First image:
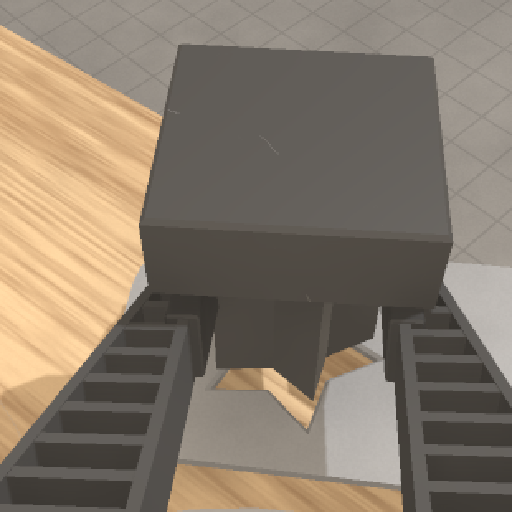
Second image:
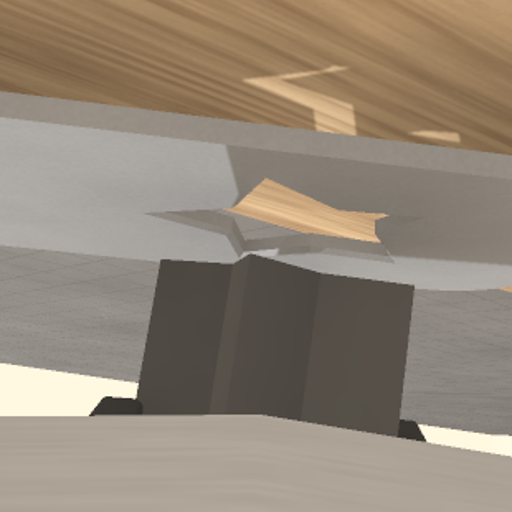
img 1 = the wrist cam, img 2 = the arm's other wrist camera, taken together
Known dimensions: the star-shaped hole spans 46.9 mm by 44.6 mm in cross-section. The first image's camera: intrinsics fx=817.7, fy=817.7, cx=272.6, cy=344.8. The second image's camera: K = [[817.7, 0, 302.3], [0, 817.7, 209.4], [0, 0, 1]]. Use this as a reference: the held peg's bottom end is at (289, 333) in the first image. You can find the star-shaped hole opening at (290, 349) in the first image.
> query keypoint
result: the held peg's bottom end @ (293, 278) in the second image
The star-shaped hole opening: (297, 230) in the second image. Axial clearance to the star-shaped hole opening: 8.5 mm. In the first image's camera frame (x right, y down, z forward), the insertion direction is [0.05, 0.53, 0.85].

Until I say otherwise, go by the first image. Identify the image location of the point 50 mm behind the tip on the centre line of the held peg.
(297, 193)
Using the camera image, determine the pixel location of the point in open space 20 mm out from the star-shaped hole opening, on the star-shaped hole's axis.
(287, 308)
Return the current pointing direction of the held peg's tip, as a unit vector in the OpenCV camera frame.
[-0.02, 0.60, 0.80]
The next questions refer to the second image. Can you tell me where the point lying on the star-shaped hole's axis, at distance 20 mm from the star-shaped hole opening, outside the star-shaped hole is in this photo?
(288, 346)
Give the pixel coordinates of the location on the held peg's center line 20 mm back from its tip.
(276, 398)
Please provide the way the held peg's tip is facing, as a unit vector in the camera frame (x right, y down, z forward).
[0.14, -0.97, 0.21]
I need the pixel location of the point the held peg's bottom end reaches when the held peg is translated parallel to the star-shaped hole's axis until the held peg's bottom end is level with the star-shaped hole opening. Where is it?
(297, 230)
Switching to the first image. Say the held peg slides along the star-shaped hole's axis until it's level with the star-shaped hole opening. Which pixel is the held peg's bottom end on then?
(290, 349)
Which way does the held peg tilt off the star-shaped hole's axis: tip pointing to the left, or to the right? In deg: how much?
left, 4°
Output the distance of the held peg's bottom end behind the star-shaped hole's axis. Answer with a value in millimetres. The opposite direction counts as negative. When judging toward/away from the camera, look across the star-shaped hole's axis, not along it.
0.0
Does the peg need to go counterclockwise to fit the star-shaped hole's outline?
No
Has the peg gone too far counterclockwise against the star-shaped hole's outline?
Yes
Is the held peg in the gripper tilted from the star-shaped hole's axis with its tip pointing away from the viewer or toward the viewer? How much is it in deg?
toward, 5°
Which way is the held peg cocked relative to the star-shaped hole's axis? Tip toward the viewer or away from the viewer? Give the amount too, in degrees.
toward, 5°
